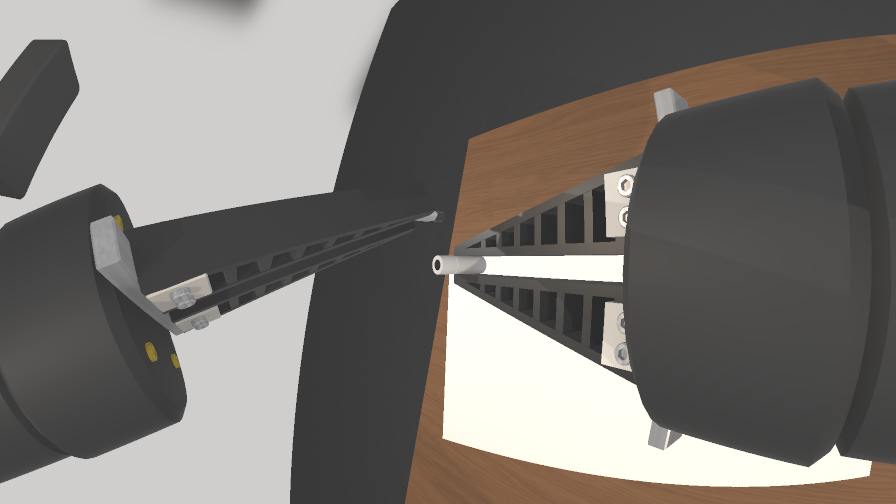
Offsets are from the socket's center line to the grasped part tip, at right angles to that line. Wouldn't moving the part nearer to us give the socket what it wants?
No
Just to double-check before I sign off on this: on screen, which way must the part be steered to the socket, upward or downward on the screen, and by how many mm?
Downward, 21.0 mm
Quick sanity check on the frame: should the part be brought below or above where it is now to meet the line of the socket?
Below
